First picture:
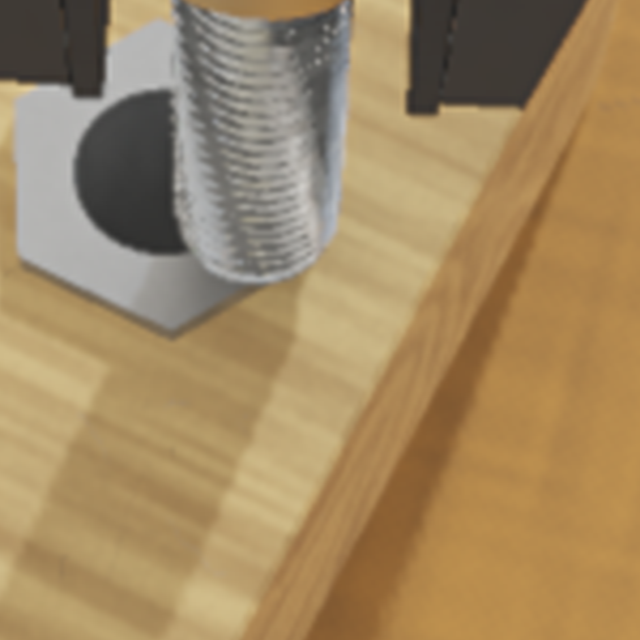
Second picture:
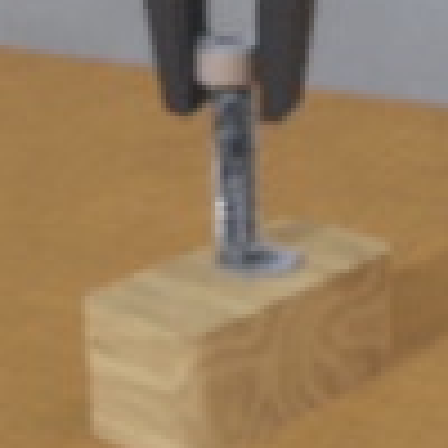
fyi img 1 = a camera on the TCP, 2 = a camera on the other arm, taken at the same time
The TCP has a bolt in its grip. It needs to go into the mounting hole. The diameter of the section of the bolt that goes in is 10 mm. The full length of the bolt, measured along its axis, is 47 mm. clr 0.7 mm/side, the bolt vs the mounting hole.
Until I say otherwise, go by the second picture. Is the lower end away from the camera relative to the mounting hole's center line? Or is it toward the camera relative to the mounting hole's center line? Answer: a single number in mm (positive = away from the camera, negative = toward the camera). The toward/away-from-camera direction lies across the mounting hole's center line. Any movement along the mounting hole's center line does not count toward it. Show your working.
The second picture: lower end at (236, 245), mounting hole at (256, 257)
The first picture: lower end at (257, 213), mounting hole at (164, 171)
Let g be the gap along the axis, d the offset away from the second picture's camera, and s the offset to the right in the second picture
s ≈ -4.6 mm
In the second picture it looks 2.8 mm out along the axis: 0.94 g + 0.35 d = 2.8
In the first picture it looks -2.8 mm out along the axis: 0.42 g - 0.89 d - 0.2 s = -2.8
Solving: g = 1.2 mm, d = 4.8 mm
So: +4.8
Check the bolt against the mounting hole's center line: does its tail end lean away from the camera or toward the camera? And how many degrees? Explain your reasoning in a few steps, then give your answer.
If it were straight, the bolt would be seen about 70° from end-on
It's seen about 69° from end-on
Its tail end leans 70 - 69 = 1° toward the camera, so its lower end points away from the camera
So: 1° toward
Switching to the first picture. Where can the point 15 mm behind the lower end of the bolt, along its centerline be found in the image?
(260, 102)
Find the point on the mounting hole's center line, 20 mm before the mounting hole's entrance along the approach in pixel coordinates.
(159, 21)
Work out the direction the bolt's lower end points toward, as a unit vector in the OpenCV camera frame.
[-0.01, 0.37, 0.93]
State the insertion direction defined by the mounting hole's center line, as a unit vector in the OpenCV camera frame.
[-0.01, 0.36, 0.93]
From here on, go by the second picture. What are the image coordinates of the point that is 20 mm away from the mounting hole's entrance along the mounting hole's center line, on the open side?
(255, 172)
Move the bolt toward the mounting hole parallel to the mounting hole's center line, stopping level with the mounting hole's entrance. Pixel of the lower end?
(236, 250)
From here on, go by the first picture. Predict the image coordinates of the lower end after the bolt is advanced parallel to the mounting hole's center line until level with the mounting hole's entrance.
(257, 221)
